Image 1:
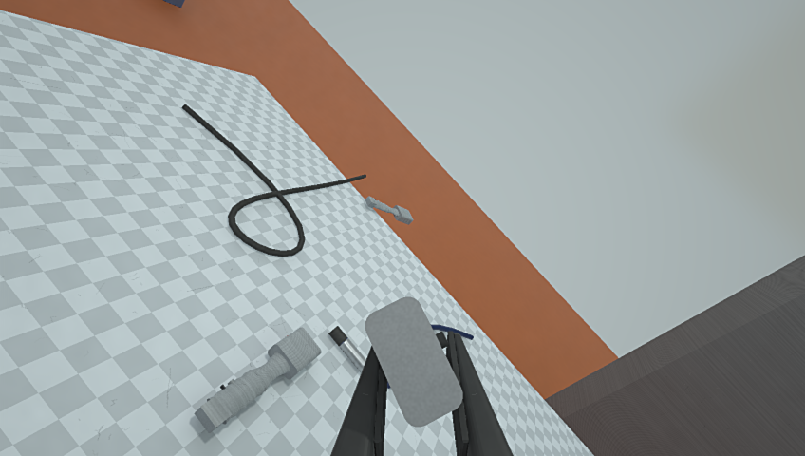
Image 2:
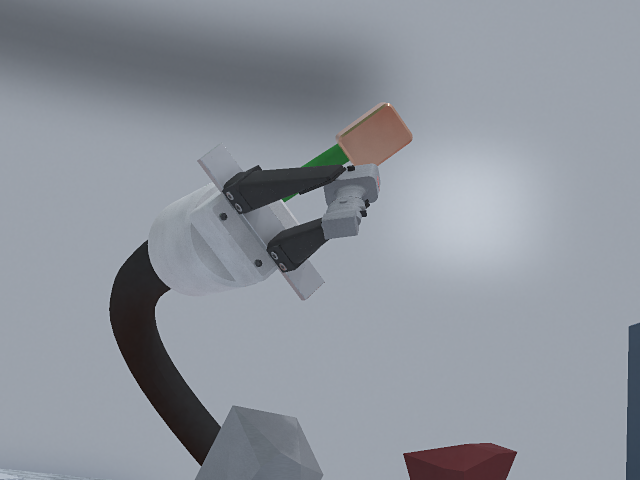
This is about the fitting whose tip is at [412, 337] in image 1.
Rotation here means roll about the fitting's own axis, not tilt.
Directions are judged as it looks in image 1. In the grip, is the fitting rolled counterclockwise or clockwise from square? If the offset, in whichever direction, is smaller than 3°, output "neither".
Counterclockwise

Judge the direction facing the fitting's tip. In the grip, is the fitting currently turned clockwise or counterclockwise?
Clockwise

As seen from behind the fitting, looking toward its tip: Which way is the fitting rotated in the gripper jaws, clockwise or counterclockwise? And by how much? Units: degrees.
26.0° counterclockwise

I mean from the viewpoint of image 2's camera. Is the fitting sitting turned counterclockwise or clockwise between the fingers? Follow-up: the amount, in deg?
26.0° clockwise
